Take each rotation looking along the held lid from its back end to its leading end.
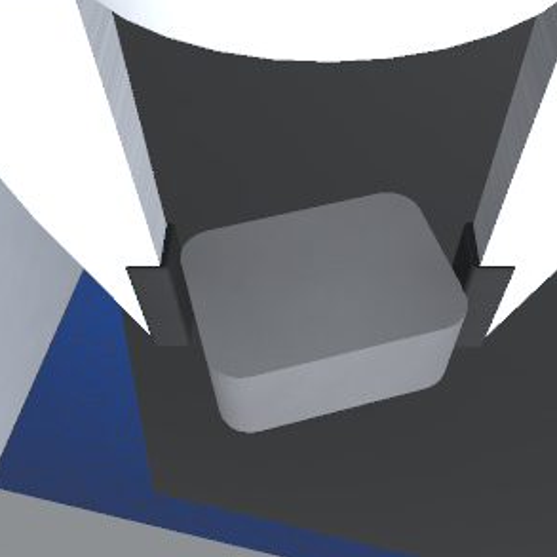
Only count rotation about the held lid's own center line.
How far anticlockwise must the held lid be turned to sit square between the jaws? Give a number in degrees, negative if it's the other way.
-17
